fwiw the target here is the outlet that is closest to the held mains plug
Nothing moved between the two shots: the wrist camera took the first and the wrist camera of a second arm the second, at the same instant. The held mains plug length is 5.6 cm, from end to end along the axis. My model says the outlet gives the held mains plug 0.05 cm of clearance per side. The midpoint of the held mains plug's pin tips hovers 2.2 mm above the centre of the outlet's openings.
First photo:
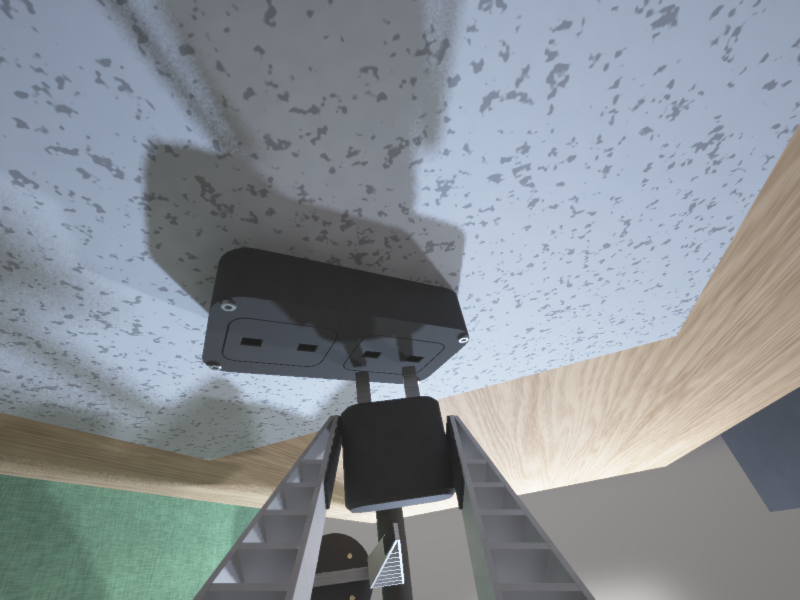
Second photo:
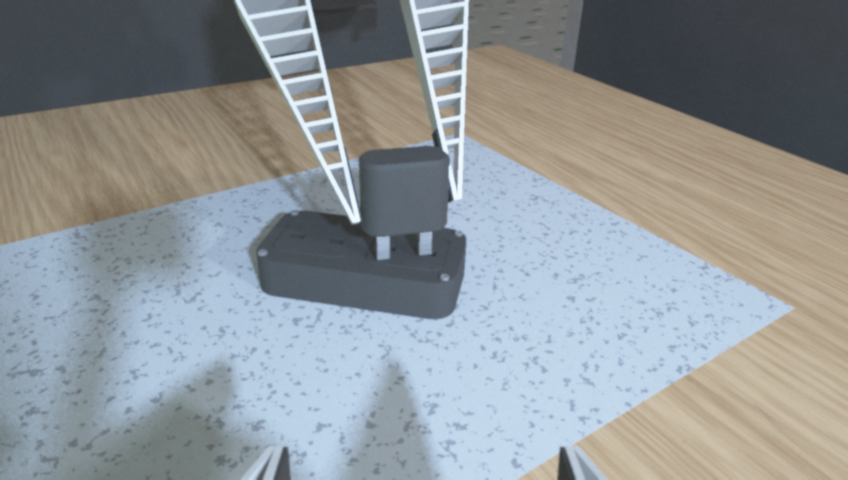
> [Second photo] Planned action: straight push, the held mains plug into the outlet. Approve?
No. Roll the held mains plug 25.3 degrees clockwise, as seen from its rear end. Shift the held mains plug 2.4 mm to the right and 9.0 mm further from the camera. Then push it straight in.
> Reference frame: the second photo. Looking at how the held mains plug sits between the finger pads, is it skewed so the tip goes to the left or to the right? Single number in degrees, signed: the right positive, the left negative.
-7.5
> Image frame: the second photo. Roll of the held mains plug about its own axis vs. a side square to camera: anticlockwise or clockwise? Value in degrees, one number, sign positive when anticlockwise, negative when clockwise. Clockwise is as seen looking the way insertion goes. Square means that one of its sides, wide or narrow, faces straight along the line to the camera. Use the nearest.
+12.3
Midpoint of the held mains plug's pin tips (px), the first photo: (385, 370)
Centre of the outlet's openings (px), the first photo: (393, 357)
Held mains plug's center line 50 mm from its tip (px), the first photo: (399, 485)
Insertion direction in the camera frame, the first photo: [-0.14, -0.80, 0.58]
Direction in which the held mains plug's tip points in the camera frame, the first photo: [-0.13, -0.80, 0.58]
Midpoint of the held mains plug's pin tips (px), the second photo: (403, 255)
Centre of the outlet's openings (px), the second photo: (408, 250)
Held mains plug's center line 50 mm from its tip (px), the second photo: (404, 167)
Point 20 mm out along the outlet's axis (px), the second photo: (408, 217)
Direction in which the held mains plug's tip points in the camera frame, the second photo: [-0.02, 0.86, 0.51]
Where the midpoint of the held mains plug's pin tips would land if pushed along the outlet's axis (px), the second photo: (403, 259)
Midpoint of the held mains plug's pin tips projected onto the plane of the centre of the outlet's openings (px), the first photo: (384, 366)
